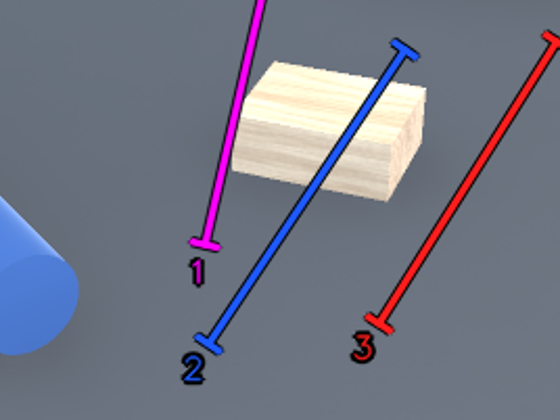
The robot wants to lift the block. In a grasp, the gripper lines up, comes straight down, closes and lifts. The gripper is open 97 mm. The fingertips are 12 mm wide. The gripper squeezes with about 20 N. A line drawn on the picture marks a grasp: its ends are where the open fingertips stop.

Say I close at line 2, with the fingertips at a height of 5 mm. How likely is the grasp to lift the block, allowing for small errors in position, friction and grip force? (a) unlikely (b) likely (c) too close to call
b
